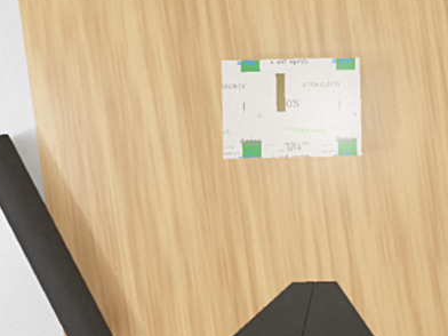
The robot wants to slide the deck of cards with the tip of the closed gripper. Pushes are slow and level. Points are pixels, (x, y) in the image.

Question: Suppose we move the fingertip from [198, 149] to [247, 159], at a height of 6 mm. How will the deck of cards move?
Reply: It slides, and turns counterclockwise by about 15° (seen from above).
